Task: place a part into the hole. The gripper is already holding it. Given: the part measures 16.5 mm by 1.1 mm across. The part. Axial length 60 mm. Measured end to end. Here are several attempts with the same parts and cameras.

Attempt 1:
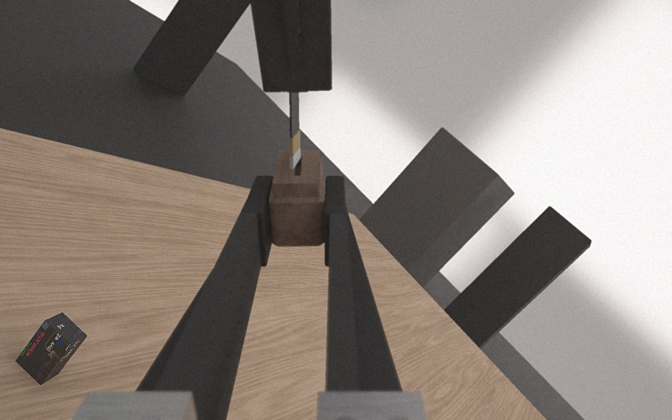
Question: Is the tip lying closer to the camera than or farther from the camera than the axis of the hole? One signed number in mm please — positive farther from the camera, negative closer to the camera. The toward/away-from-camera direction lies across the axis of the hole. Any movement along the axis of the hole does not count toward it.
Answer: -5.9

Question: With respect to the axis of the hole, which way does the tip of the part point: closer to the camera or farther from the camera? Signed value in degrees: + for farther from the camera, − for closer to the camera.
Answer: -9

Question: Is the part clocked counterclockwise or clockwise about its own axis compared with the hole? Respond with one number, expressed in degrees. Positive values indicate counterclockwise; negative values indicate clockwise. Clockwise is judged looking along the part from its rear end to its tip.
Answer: -6

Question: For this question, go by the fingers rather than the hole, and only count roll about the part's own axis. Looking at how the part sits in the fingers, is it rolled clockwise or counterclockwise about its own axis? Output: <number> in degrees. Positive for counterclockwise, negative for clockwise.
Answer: -7
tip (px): (295, 163)

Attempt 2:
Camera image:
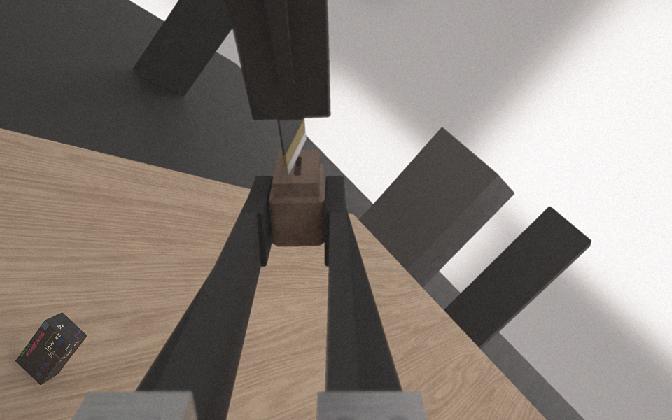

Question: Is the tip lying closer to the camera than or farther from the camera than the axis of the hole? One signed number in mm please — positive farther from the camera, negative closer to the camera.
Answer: -6.9

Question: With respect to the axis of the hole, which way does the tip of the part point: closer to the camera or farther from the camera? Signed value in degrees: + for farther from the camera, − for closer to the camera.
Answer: +29

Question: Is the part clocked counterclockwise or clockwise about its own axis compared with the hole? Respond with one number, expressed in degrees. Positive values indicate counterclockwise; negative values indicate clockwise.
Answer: -21

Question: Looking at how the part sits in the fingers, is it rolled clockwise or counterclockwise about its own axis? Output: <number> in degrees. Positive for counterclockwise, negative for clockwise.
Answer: -21
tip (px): (296, 156)

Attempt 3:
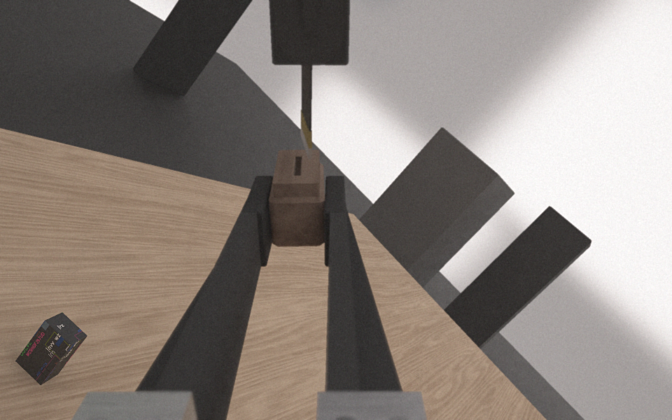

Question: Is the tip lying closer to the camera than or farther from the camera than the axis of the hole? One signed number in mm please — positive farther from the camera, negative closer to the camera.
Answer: -3.5

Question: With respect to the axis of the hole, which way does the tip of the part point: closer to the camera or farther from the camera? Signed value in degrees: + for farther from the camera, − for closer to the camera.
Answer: +9

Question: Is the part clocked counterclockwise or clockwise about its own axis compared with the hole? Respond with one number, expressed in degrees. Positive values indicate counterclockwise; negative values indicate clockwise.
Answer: +10

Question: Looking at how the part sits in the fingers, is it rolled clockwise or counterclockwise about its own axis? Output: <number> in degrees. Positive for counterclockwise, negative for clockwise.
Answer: +11
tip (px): (306, 147)

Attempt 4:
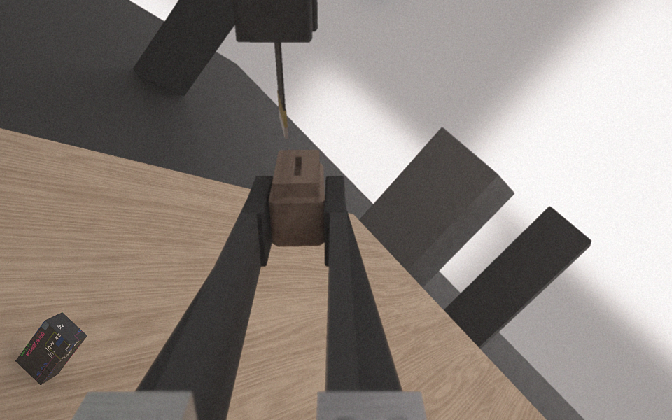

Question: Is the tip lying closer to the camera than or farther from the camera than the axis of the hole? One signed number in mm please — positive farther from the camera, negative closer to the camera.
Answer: +3.2

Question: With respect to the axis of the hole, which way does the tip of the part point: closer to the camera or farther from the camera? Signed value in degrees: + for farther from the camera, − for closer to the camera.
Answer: +10

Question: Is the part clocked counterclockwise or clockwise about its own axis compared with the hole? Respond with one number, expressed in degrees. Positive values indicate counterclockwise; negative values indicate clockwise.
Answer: +10

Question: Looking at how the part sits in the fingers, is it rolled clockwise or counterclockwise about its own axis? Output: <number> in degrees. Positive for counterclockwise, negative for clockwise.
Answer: +14
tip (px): (283, 126)

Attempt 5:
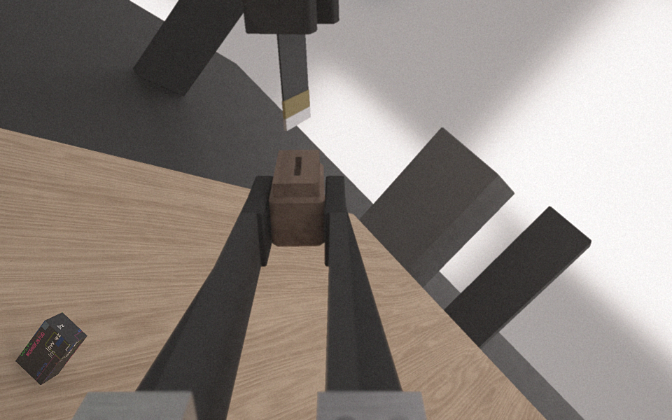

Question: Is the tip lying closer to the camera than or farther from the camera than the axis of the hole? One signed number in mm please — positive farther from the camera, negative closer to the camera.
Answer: +4.6

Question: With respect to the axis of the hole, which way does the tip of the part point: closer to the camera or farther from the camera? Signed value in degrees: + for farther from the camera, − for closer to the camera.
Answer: 0

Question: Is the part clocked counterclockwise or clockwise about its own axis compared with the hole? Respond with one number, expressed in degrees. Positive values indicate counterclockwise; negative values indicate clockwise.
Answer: -28
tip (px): (297, 123)
